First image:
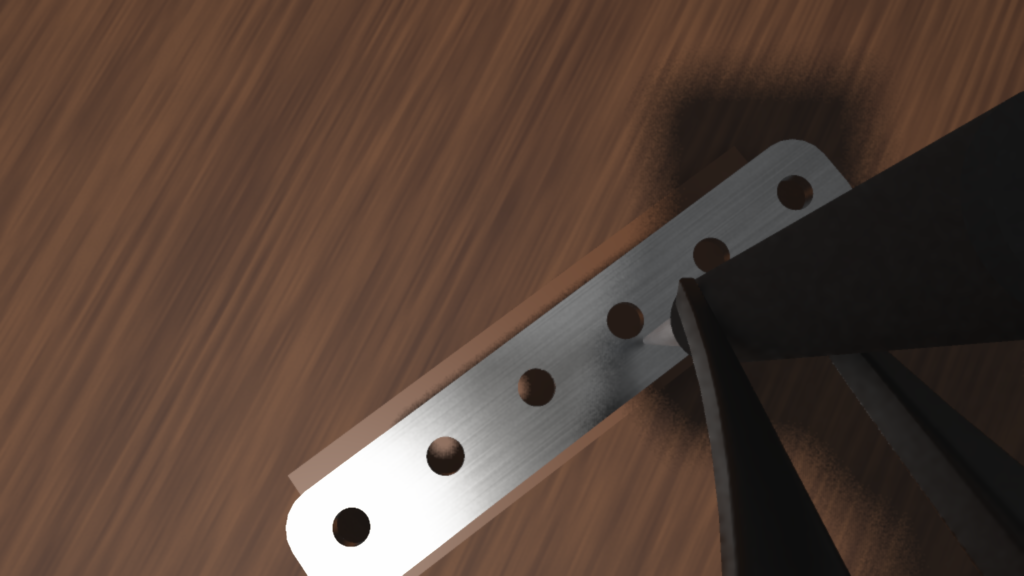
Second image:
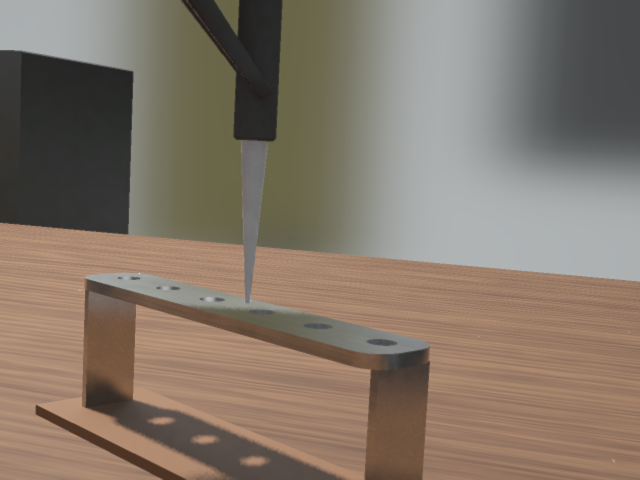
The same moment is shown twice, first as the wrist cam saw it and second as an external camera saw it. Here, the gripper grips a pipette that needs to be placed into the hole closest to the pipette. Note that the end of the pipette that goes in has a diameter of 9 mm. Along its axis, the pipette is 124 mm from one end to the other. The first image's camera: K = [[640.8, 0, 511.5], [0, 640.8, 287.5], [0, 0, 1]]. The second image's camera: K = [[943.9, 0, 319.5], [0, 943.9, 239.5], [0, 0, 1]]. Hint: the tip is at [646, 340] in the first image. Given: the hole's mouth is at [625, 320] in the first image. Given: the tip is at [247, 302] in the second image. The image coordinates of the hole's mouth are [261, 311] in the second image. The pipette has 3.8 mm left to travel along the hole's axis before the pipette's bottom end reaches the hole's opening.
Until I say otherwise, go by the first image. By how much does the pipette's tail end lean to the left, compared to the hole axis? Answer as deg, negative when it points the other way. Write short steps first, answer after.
Tip at [646, 340]
50 mm back along its center line: [705, 322]
If it were straight, that would be at [708, 322]
The difference has a component of 3.4 px to the left
At about 5.96 px/mm, that's 3.4 / 5.96 = 0.6 mm
Its tail end leans asin(0.6 / 50) = 1° that way, so its tip points to the right
Final answer: 1
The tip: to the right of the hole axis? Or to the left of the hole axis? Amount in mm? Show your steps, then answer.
Tip at [646, 340], hole at [625, 320]
Gap along the axis ≈ 3.8 mm
Pushed straight in, it lands at [643, 341]
Its miss has a component of 17.6 px to the right
Scale that way ≈ 3.98 px/mm
Offset = 17.6 / 3.98 = 4.4 mm
Final answer: right, 4.4 mm
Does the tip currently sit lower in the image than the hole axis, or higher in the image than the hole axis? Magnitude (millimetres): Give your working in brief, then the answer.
Tip at [646, 340], hole at [625, 320]
Gap along the axis ≈ 3.8 mm
Pushed straight in, it lands at [643, 341]
Its miss has a component of 21.2 px toward the bottom of the picture
Scale that way ≈ 3.97 px/mm
Offset = 21.2 / 3.97 = 5.3 mm
Final answer: lower, 5.3 mm
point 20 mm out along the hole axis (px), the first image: [641, 312]
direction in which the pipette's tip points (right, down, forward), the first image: [0.01, 0.14, 0.99]
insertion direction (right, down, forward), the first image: [0.00, 0.14, 0.99]
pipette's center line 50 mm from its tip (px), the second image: [254, 153]
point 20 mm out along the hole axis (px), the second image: [264, 253]
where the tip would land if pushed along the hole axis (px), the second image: [246, 313]
